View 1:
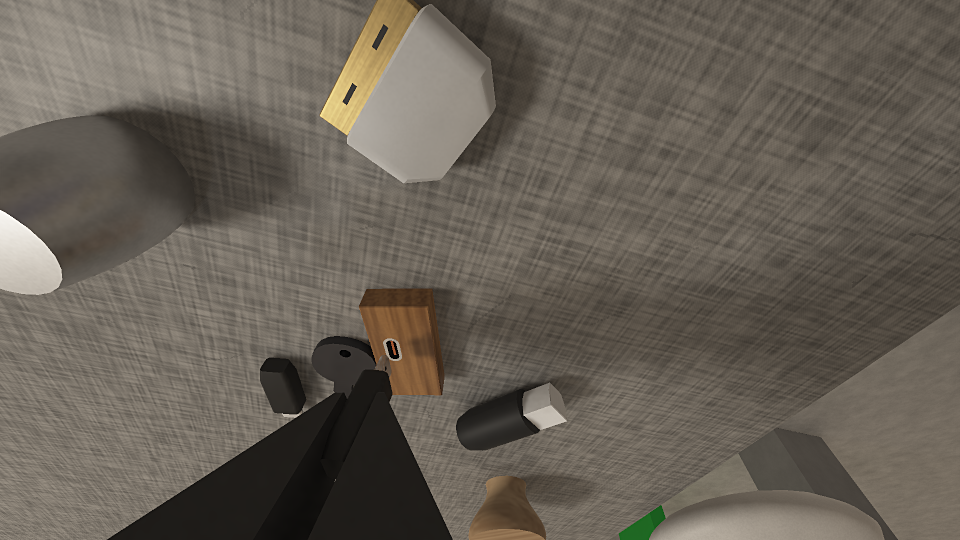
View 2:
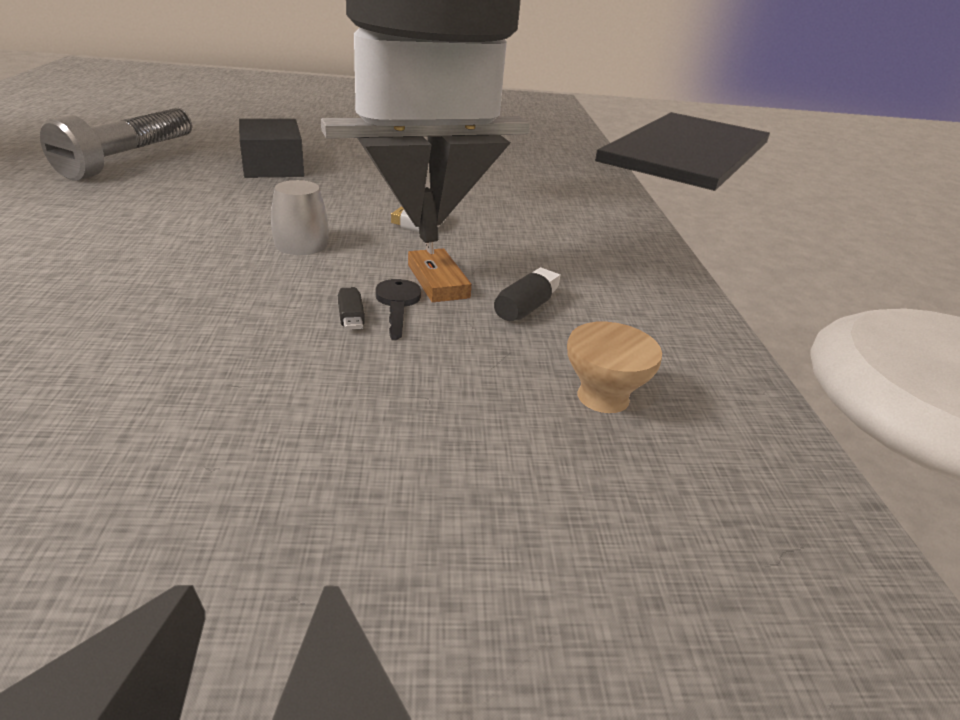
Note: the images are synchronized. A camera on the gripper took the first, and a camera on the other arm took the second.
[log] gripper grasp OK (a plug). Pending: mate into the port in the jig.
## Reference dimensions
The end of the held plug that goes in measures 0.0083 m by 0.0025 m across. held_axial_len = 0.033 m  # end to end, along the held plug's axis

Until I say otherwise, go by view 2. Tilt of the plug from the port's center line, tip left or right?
Right
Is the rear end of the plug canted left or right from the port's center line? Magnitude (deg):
7 degrees left
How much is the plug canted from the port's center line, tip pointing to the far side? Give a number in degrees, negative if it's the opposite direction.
-3
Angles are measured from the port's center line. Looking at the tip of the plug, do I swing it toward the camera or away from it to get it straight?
Away
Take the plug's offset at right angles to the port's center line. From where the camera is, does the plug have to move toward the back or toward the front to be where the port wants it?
front
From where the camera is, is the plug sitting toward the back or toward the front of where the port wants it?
back
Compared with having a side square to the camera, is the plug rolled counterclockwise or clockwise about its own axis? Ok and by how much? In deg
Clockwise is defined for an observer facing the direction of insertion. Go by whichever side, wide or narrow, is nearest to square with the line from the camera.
Unclear from this view: somewhere between 11 degrees counterclockwise and 41 degrees counterclockwise. I'd look again from closer, or from another side.
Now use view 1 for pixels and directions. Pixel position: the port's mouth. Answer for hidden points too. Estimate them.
(392,349)
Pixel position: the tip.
(386,364)
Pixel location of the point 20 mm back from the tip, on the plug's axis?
(359,421)
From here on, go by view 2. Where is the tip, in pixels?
(430,251)
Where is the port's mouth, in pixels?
(430,264)
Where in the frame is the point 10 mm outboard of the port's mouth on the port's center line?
(431,247)
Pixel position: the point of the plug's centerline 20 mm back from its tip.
(426,214)
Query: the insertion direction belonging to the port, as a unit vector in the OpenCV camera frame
[-0.08, 0.83, 0.55]
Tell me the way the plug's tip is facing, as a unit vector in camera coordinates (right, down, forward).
[0.05, 0.85, 0.52]
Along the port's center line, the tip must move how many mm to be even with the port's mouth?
6.8 mm
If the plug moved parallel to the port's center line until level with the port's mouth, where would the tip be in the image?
(429,263)
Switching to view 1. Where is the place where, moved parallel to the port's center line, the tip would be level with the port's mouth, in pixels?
(391,347)
